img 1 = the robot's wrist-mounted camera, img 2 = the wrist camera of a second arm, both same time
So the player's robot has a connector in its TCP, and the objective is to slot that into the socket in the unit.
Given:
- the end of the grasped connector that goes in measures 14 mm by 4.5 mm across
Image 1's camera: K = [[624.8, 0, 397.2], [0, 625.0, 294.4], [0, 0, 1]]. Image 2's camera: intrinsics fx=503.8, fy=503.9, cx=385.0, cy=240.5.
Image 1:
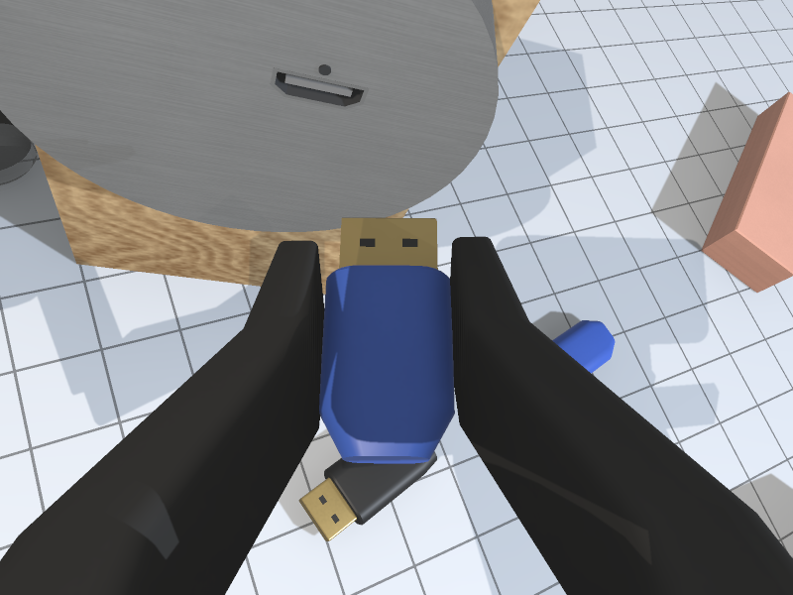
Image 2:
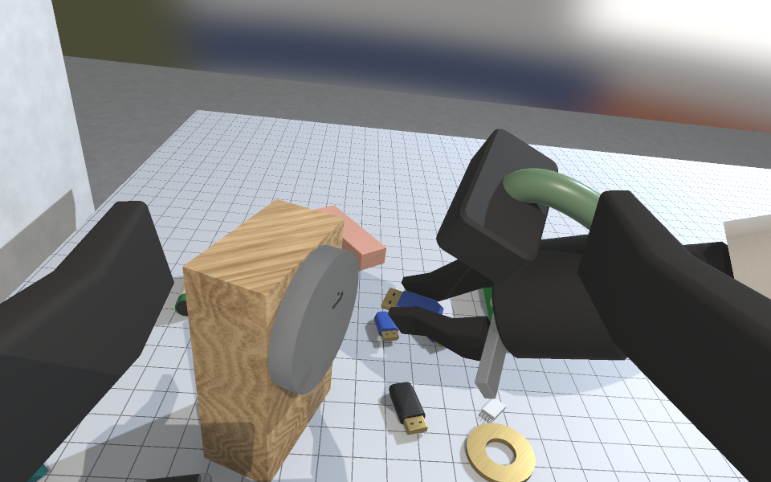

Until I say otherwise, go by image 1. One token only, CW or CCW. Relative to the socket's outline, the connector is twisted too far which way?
CCW
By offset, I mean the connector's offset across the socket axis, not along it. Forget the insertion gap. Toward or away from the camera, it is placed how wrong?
Too much toward the camera
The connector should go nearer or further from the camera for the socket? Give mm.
Further, 1.3 mm.
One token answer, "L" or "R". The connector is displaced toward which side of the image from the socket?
R
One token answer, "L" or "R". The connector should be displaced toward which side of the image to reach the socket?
L
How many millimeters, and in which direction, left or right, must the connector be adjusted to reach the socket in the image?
11.9 mm, left
